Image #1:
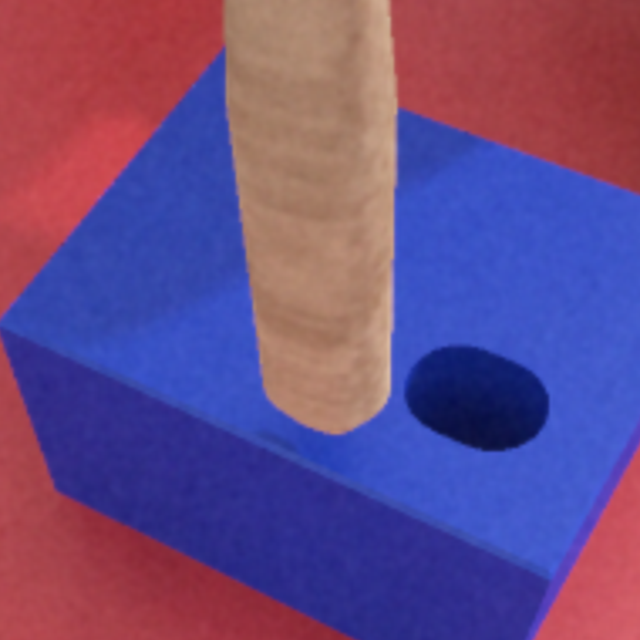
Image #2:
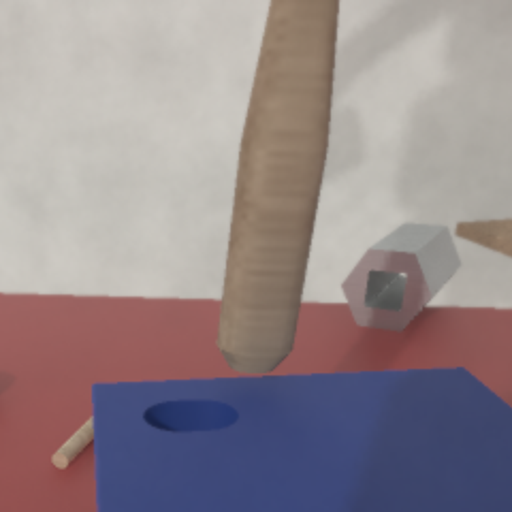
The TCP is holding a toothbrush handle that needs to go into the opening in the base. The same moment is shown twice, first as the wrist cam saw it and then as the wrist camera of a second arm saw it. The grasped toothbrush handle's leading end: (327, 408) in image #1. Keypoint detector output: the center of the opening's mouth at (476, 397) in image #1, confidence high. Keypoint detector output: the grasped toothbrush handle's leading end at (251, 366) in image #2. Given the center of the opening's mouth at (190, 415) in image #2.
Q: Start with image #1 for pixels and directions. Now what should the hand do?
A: Swing the toothbrush handle's upper end 4 degrees to the right, pivoting on its leading end. Roll it 3 degrees clockwise, as seen from its upper end. Shift the toothbrush handle 16.0 mm to the right and 6.5 mm away from the viewer. Then slide it straight in.
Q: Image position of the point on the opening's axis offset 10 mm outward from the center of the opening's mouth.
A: (490, 335)
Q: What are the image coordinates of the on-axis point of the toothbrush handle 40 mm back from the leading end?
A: (308, 62)
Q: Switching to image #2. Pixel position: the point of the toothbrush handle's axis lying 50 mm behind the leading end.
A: (297, 49)
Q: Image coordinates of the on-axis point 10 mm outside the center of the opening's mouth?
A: (192, 360)
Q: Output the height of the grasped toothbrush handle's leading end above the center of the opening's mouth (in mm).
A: 3.7 mm
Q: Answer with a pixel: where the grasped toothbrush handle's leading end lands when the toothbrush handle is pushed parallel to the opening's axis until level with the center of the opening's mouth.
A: (250, 385)
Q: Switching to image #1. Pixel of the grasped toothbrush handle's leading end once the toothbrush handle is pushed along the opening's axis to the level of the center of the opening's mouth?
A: (326, 429)
